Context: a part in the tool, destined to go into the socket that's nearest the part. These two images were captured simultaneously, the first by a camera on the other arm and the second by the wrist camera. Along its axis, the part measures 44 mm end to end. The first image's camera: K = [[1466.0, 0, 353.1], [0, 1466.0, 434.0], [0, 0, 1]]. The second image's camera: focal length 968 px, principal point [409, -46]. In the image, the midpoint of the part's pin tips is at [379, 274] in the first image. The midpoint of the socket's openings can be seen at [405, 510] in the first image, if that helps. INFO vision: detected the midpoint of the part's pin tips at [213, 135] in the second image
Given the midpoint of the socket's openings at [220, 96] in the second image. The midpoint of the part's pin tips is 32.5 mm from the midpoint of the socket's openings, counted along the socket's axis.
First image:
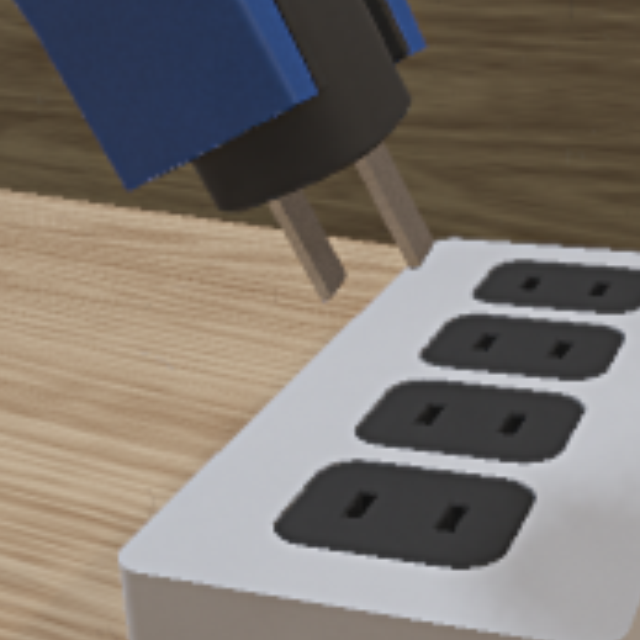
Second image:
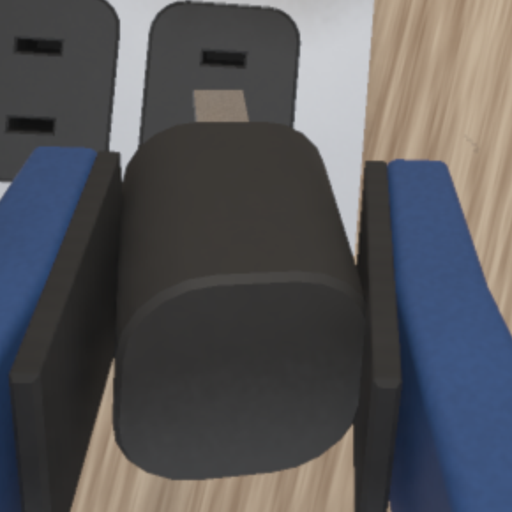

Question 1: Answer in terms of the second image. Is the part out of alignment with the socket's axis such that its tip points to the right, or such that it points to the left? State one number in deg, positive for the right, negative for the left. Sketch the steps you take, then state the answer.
Tip at [213, 135]
30 mm back along its center line: [233, 283]
If it were straight, that would be at [203, 172]
The difference has a component of 29.9 px to the right
At about 9.76 px/mm, that's 29.9 / 9.76 = 3.1 mm
Its rear end leans asin(3.1 / 30) = 6° that way, so its tip points to the left
=> -6
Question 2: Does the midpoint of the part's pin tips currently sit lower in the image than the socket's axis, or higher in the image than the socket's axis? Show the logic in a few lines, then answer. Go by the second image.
Tip at [213, 135], socket at [220, 96]
Gap along the axis ≈ 32.5 mm
Pushed straight in, it lands at [220, 111]
Its miss has a component of 14.6 px toward the bottom of the picture
Scale that way ≈ 6.04 px/mm
Offset = 14.6 / 6.04 = 2.4 mm
=> Lower
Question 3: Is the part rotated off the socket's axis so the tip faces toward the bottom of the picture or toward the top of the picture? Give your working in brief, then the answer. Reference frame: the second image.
Tip at [213, 135]
30 mm back along its center line: [233, 283]
If it were straight, that would be at [203, 172]
The difference has a component of 118.1 px toward the bottom of the picture
At about 9.72 px/mm, that's 118.1 / 9.72 = 12.2 mm
Its rear end leans asin(12.2 / 30) = 24° that way, so its tip points toward the top of the picture
=> Up
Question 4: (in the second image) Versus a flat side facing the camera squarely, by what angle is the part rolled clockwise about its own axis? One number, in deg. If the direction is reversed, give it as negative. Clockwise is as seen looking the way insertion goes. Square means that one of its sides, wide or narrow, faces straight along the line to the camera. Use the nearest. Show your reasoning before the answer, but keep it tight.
Across its tip, its midline runs from [189, 136] to [237, 135]
Square to the camera, that would run from [190, 139] to [237, 131]
So it's rolled about 11° clockwise
=> 11
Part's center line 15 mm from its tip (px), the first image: [322, 166]
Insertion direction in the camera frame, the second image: [-0.16, 0.06, 0.98]
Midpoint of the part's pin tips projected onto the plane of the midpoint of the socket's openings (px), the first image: [387, 508]
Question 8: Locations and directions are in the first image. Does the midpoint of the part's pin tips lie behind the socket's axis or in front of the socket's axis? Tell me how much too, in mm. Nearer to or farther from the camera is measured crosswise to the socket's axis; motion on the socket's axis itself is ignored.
0.6 mm behind
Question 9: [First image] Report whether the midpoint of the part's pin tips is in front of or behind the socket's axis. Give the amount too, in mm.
0.6 mm behind
